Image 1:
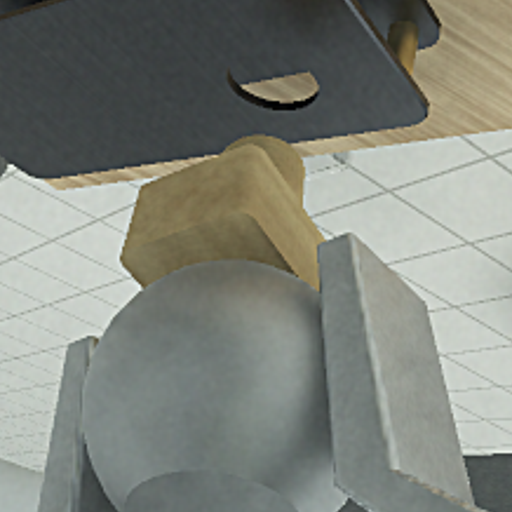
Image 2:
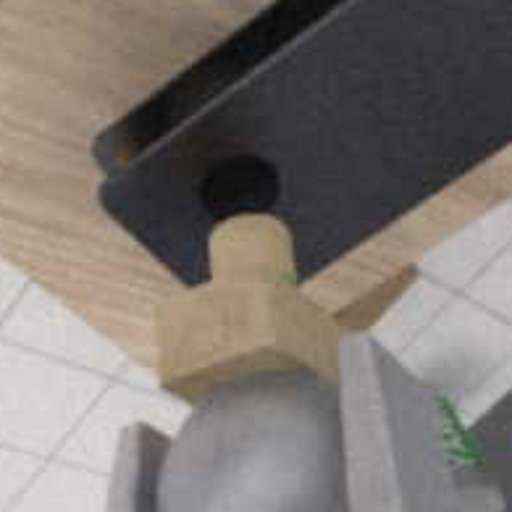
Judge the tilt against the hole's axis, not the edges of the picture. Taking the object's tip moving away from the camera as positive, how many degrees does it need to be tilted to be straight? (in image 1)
-21°
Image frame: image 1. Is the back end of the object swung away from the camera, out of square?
No
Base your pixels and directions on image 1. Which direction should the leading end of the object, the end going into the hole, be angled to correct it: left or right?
right
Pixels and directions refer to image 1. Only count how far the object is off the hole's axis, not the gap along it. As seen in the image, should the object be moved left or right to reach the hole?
Left
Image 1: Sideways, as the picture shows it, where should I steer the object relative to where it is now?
Further left
